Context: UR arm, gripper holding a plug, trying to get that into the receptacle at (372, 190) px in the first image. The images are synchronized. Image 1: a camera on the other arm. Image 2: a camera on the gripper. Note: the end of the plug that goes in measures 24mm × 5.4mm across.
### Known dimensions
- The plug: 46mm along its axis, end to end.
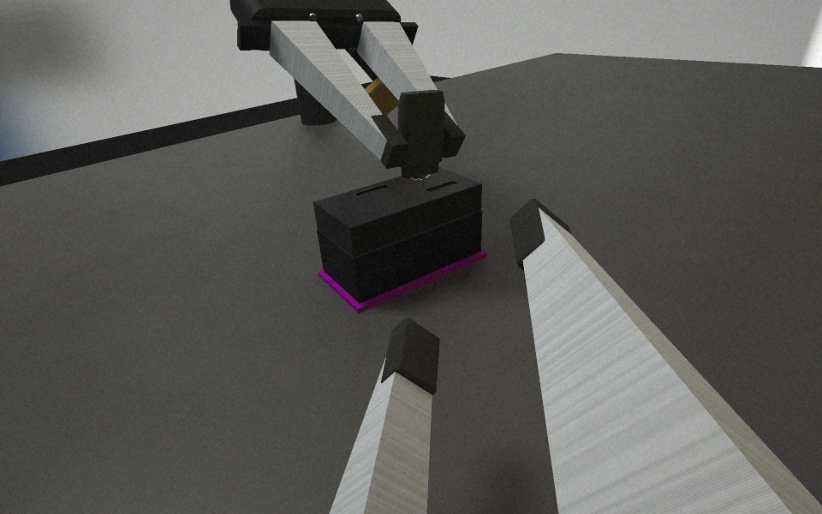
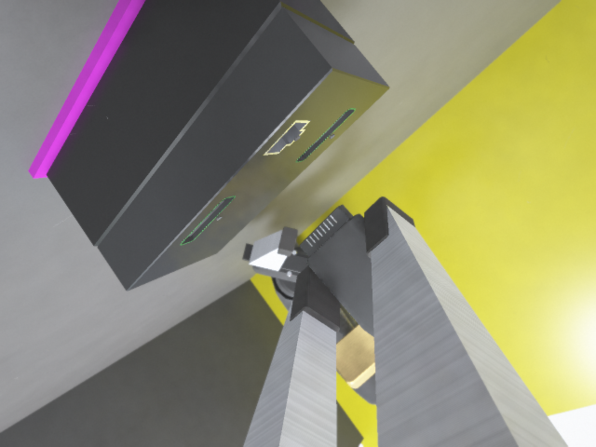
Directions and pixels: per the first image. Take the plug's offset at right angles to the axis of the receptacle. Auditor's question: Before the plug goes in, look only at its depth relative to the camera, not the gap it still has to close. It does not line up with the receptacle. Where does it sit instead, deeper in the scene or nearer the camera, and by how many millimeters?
Nearer the camera, 30 mm

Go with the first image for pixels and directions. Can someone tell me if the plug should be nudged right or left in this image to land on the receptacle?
It should be nudged left.

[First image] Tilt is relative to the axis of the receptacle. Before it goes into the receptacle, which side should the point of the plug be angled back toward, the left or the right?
It should be angled back toward the right.

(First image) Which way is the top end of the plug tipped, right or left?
It's tipped right.

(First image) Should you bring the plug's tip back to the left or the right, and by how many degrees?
The right, 4°

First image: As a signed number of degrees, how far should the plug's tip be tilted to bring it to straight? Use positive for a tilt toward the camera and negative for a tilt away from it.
-3°

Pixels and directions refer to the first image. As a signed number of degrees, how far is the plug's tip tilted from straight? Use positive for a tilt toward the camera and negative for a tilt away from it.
+3°

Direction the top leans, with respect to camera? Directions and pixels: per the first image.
Away from the camera.
